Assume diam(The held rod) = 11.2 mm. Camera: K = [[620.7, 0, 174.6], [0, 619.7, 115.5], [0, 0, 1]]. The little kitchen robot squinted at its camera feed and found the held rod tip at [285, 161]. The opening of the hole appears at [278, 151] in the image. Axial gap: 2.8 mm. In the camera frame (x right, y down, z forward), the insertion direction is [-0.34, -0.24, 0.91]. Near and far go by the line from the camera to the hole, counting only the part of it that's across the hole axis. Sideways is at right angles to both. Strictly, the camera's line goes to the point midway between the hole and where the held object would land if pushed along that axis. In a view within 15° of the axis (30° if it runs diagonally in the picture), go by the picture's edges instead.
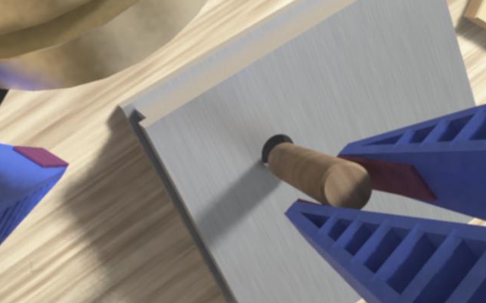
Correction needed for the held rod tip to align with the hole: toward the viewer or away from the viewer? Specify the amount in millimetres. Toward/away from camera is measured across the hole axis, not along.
toward, 2.1 mm
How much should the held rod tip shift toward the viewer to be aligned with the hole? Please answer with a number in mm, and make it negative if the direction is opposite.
2.1
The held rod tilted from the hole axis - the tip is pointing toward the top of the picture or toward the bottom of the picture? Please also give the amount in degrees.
down, 2 degrees
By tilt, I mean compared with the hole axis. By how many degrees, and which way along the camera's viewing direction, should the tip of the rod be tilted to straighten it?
22° toward the camera
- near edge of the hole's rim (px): [264, 143]
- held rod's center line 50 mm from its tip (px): [335, 183]
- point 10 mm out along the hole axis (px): [295, 162]
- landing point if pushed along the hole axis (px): [281, 158]
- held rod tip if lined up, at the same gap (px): [282, 154]
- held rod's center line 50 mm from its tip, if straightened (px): [395, 228]
